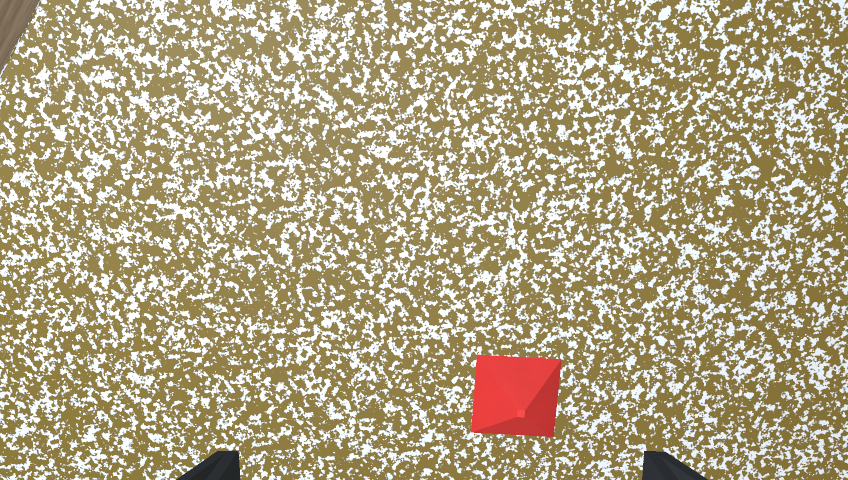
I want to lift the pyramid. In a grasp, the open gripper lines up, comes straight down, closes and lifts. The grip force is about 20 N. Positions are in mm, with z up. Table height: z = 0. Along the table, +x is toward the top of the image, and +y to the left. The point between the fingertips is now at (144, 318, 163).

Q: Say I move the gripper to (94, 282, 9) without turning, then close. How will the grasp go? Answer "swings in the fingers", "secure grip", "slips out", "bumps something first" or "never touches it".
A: never touches it
